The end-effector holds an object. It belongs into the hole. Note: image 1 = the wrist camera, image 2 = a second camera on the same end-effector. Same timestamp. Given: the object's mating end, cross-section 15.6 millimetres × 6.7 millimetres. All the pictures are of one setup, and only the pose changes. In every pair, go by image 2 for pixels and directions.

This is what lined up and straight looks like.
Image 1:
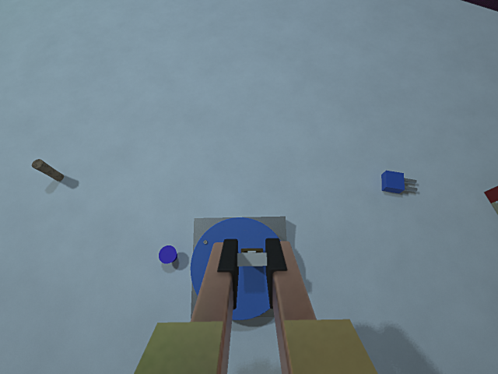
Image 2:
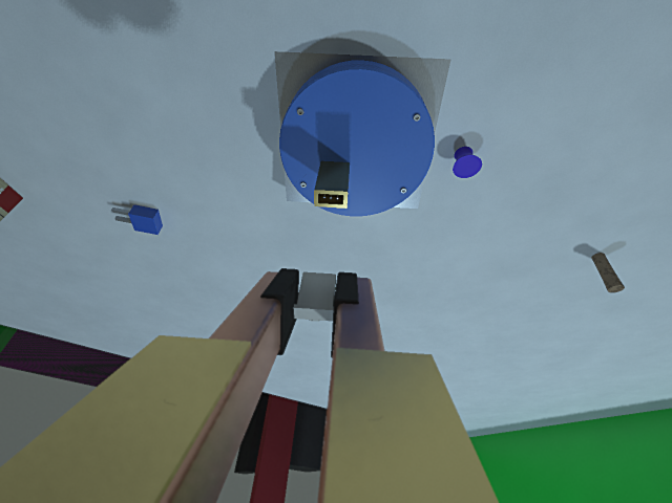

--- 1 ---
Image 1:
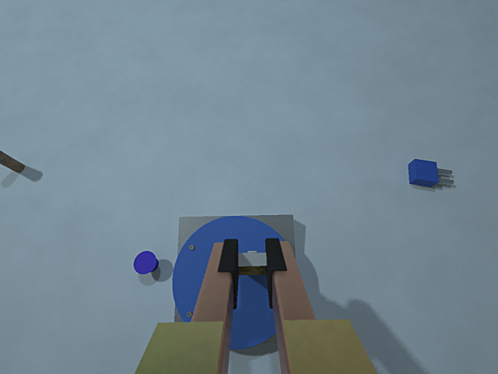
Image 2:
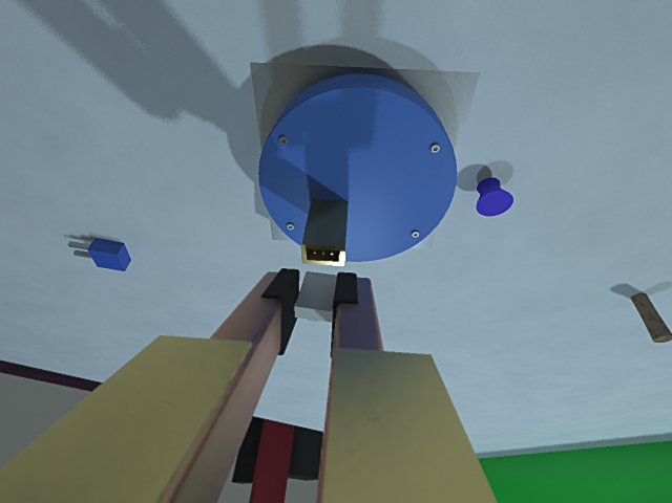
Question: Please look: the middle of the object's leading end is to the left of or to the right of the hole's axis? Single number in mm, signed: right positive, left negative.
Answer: 1.1
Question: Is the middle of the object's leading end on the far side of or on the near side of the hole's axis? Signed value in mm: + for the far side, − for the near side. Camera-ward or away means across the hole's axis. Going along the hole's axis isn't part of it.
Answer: 5.5
